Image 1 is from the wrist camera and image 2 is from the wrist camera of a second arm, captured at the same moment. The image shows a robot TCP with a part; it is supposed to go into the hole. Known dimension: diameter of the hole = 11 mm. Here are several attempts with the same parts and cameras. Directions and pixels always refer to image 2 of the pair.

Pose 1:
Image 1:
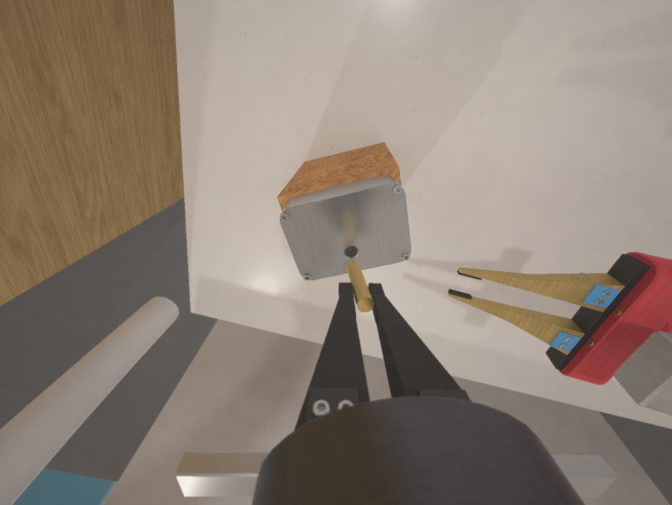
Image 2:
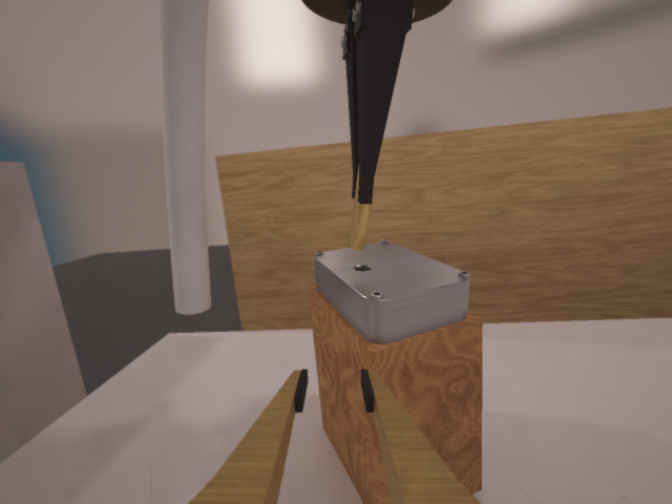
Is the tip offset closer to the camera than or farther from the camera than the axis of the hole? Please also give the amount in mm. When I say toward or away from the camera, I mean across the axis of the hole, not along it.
0.9 mm closer
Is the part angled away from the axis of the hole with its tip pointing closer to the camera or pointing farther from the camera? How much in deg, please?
2° farther
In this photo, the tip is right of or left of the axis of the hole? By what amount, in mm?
3.6 mm left
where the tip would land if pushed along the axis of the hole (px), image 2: (357, 268)

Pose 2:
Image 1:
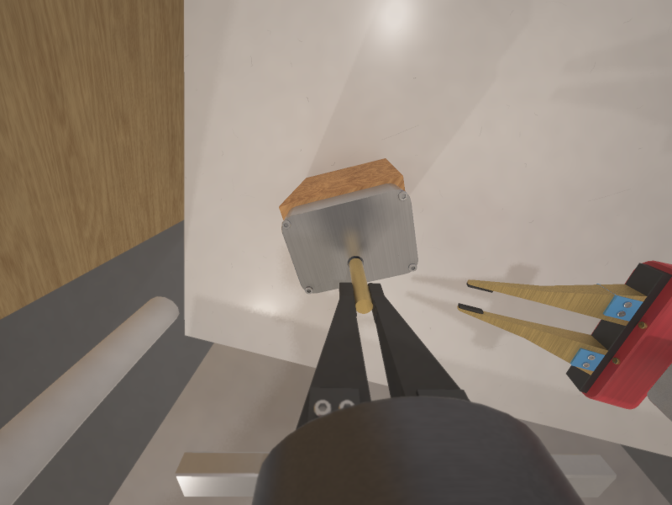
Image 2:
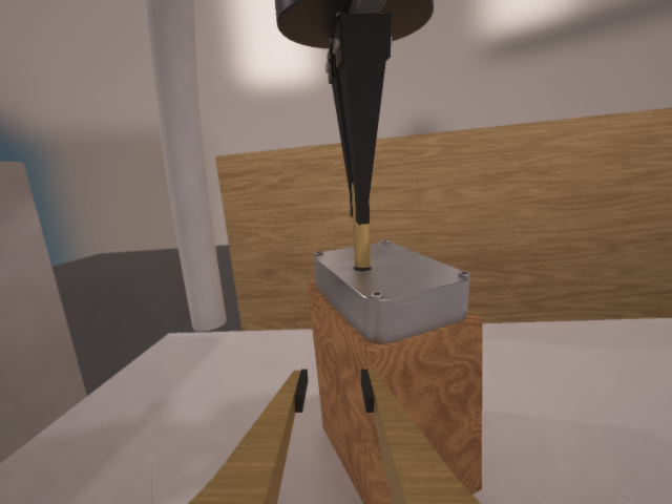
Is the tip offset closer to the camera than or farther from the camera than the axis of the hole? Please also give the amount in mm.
0.0 mm
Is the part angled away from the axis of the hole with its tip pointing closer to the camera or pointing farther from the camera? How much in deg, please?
0°
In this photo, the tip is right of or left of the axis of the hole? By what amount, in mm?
0.0 mm
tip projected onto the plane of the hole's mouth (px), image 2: (362, 267)

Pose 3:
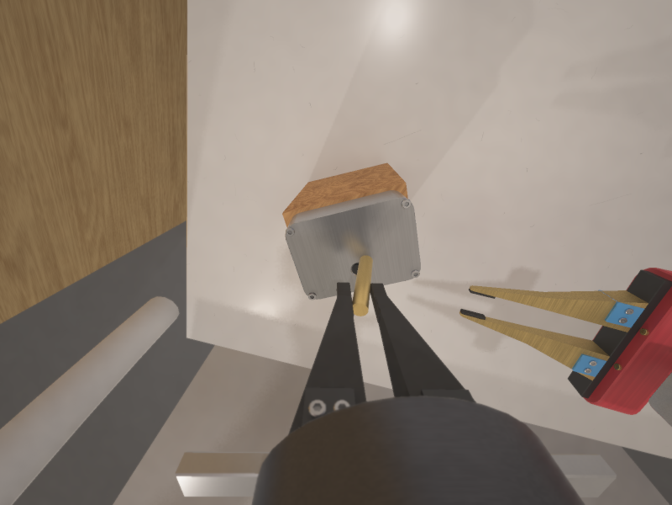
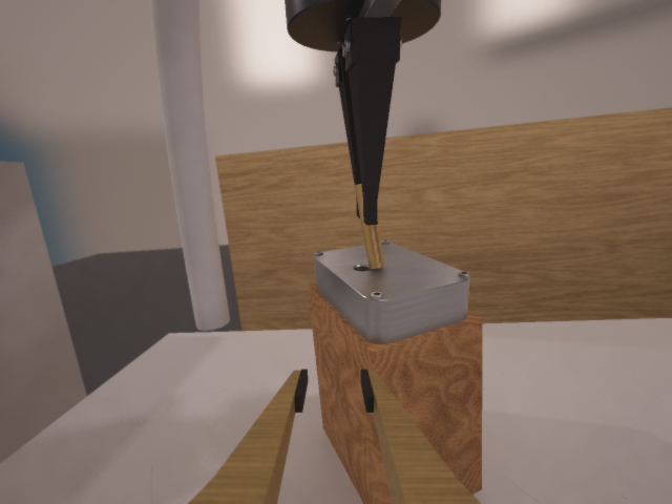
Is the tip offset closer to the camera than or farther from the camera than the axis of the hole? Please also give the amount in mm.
3.0 mm closer
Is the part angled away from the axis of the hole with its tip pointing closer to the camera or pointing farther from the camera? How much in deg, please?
9° closer
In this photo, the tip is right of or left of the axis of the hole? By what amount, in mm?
9.5 mm right
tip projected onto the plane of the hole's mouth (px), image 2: (377, 269)

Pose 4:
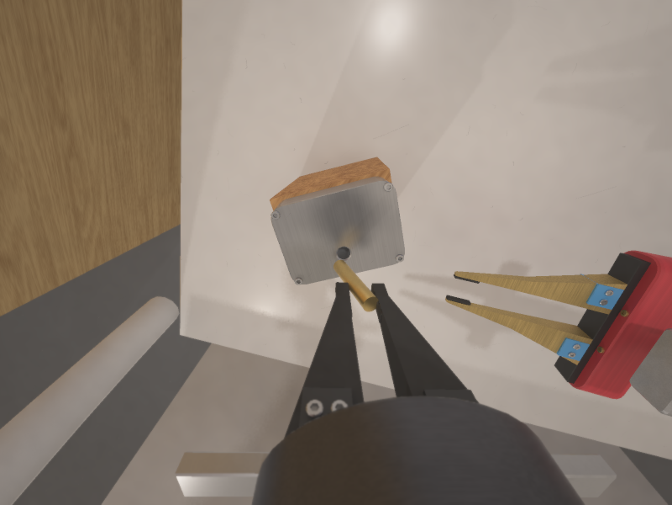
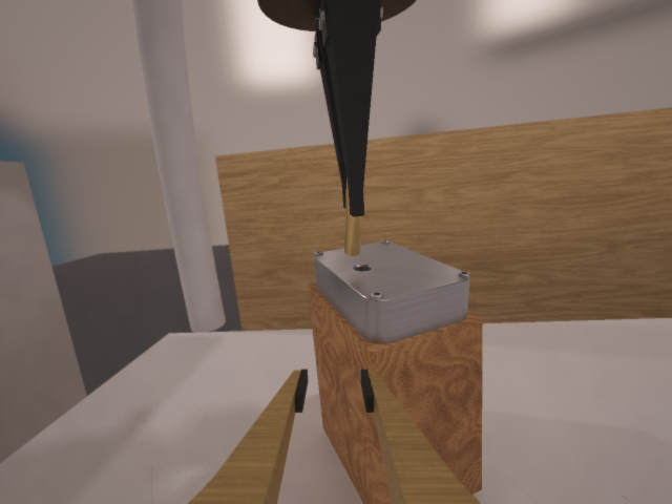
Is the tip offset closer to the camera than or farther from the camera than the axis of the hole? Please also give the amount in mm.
2.3 mm farther
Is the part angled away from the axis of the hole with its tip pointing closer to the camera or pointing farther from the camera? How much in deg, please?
18° farther
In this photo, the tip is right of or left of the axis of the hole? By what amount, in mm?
6.3 mm left
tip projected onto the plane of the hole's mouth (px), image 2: (353, 266)

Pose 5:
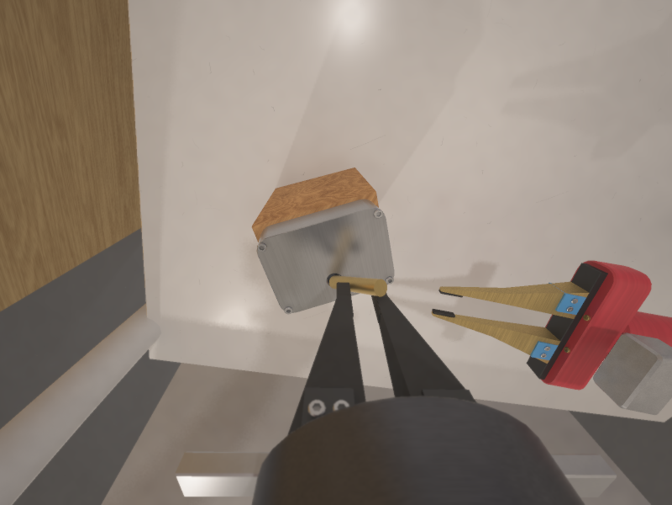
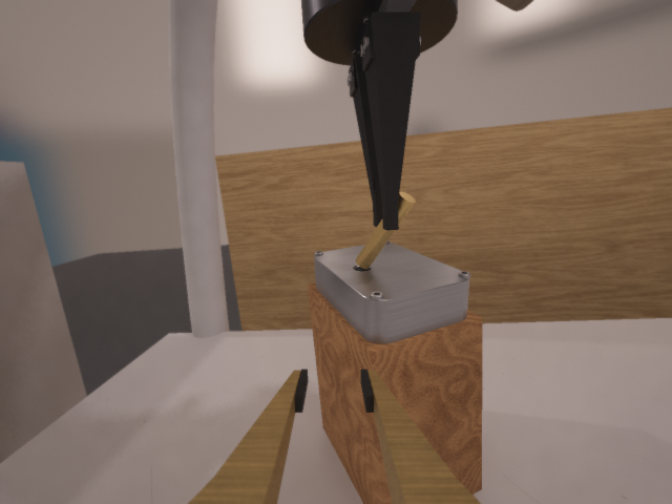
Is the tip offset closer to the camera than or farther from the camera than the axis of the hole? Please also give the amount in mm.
0.0 mm
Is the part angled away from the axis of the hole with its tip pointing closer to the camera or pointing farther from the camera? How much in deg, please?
19° farther
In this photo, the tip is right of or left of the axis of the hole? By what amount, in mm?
0.0 mm
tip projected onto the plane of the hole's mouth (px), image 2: (362, 267)

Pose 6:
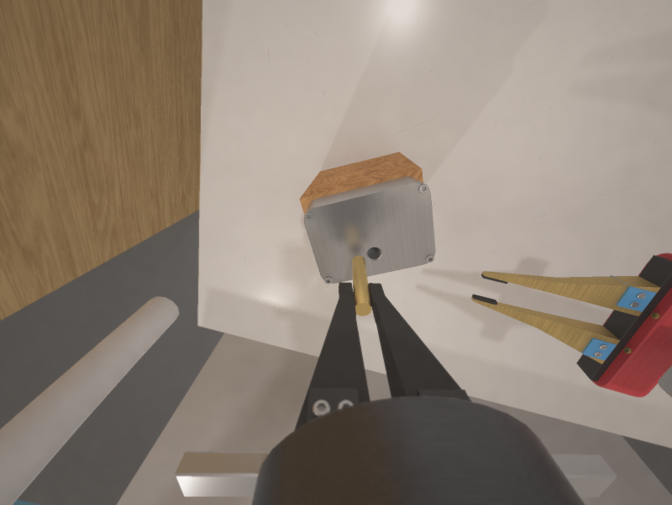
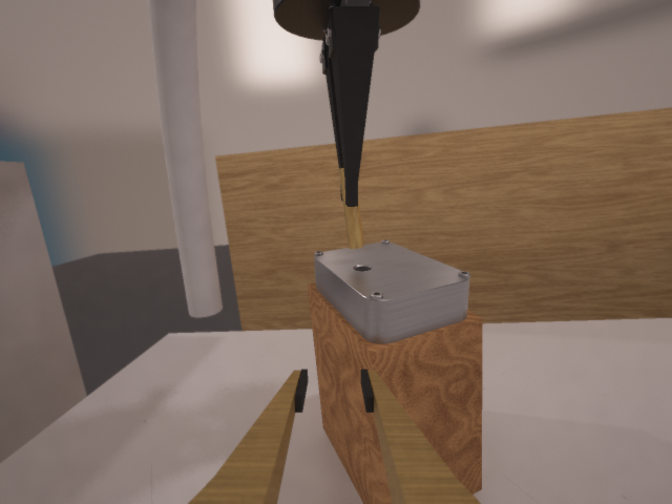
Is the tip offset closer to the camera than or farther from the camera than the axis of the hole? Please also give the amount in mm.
13.4 mm farther
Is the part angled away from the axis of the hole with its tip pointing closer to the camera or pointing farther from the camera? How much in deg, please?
1° closer
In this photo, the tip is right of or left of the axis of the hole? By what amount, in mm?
4.0 mm left
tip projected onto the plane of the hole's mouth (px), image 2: (356, 261)
